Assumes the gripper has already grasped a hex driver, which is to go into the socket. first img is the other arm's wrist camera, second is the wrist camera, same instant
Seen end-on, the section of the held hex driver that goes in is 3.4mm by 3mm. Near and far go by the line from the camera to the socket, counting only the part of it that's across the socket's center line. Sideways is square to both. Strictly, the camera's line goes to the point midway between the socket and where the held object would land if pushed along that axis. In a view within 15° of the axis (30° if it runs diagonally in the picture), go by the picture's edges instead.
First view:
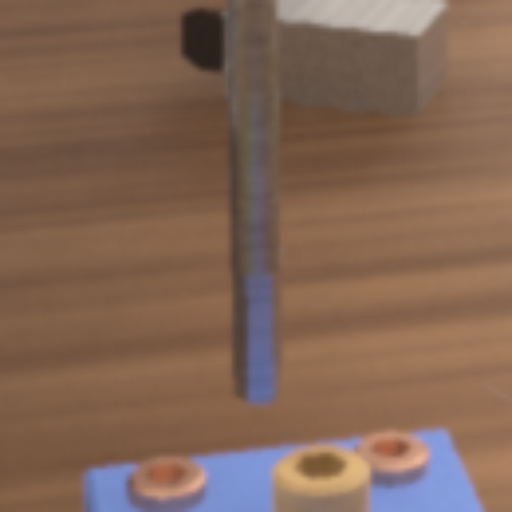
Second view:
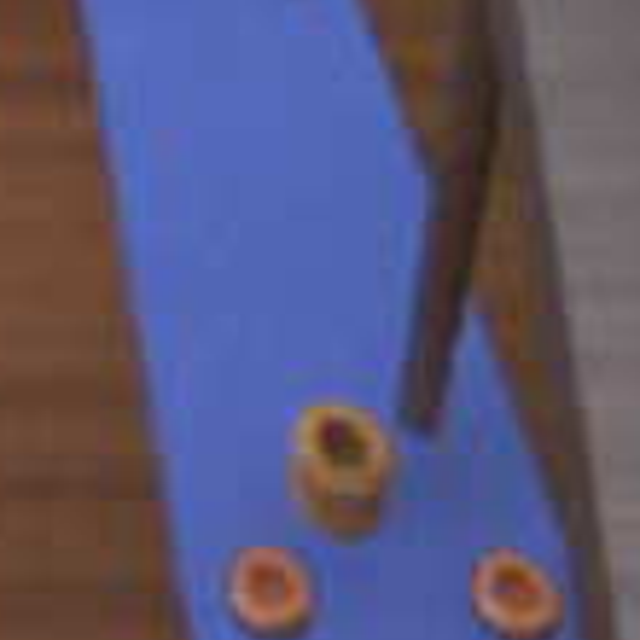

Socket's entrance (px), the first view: (320, 466)
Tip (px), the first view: (257, 395)
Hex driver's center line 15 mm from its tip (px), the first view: (254, 200)
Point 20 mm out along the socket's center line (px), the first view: (320, 207)
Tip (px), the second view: (418, 419)
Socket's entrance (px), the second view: (342, 443)
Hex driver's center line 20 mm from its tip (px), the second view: (457, 201)
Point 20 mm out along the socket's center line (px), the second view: (374, 232)
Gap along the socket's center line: 5.1 mm
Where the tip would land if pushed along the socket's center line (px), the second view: (409, 471)
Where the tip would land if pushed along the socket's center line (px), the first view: (258, 459)
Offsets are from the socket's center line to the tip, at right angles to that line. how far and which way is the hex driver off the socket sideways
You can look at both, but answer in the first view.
4.4 mm left
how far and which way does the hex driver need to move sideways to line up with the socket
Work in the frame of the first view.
4.4 mm right
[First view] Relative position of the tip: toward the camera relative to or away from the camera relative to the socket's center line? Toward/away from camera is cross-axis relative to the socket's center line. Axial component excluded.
Away
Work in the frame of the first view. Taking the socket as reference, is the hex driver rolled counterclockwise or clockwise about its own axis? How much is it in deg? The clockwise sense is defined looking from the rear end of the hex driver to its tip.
Can't tell exactly from this view: somewhere between 9.0° clockwise and 20.0° counterclockwise. I'd look again from closer, or from another side.
